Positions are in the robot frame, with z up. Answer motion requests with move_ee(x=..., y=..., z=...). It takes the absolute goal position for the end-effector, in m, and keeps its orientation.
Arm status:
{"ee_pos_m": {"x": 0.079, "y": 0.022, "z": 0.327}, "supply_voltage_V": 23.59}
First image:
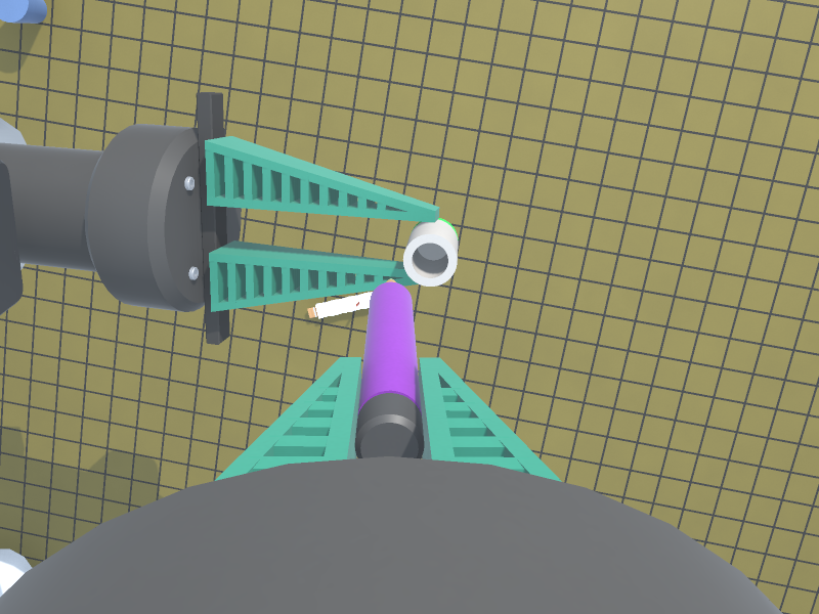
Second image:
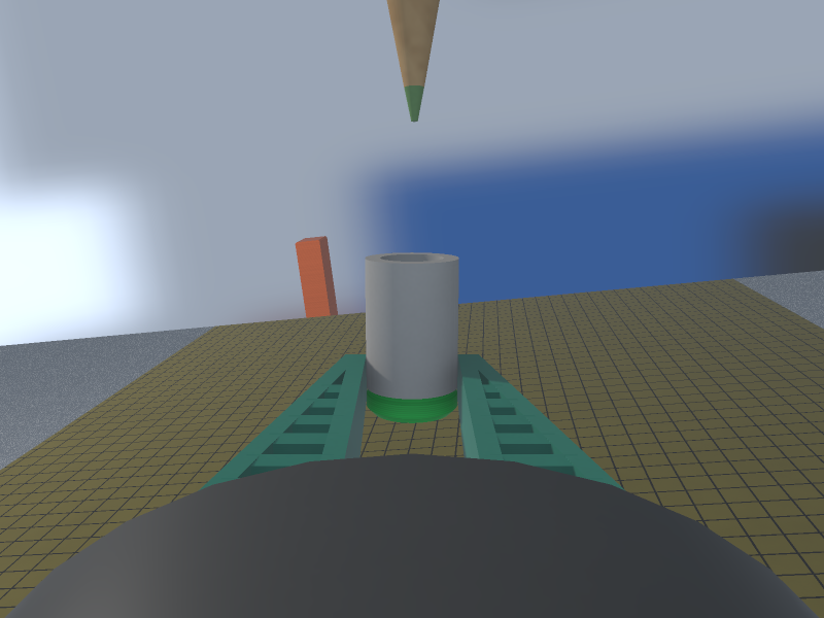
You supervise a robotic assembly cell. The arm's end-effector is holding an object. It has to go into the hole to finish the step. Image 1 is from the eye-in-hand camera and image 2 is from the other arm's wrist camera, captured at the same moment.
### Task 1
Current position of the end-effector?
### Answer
{"x": 0.079, "y": 0.022, "z": 0.327}
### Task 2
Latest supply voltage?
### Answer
23.59 V
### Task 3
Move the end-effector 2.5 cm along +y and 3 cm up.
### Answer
move_ee(x=0.079, y=0.047, z=0.357)
